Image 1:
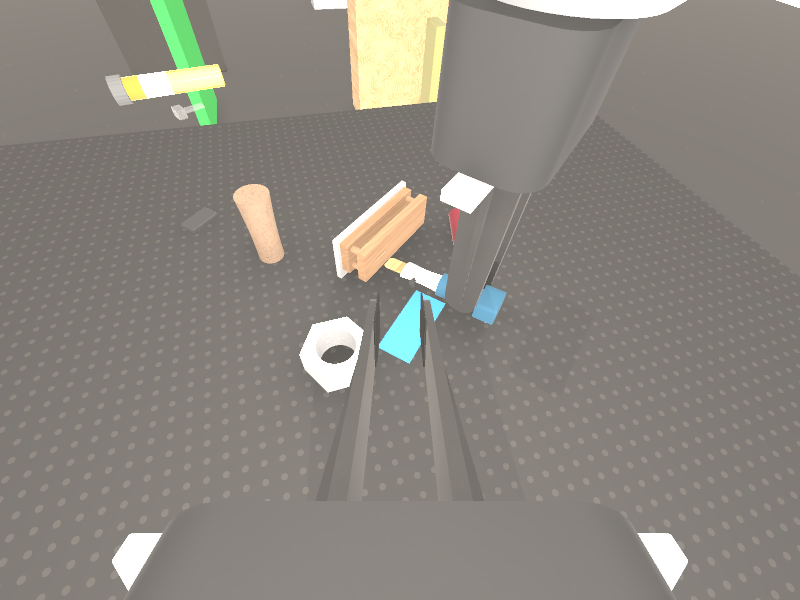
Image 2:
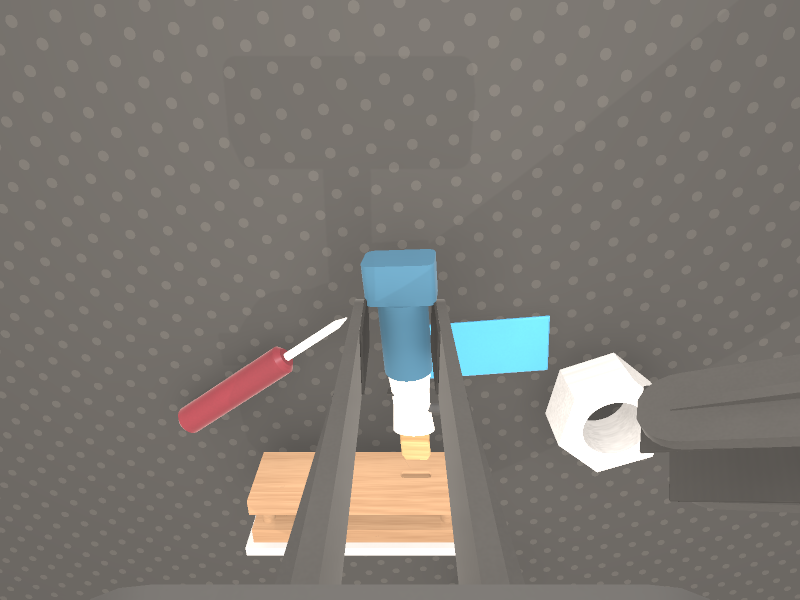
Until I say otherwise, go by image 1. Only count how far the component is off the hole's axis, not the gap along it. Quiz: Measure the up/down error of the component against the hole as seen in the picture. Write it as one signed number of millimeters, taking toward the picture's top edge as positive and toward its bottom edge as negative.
-1.2 mm
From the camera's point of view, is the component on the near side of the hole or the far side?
The far side.
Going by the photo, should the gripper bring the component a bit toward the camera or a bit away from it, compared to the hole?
A bit toward the camera, 1.4 mm.
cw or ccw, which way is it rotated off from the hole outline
cw
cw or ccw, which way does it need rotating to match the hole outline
ccw
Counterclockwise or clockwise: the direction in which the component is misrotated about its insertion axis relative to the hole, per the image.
clockwise
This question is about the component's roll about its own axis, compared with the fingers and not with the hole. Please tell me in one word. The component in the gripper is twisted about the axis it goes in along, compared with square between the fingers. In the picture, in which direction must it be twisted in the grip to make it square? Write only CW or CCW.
CCW
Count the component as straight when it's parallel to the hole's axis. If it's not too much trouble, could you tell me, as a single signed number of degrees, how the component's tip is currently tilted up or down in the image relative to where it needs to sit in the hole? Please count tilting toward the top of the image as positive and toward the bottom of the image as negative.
-5°
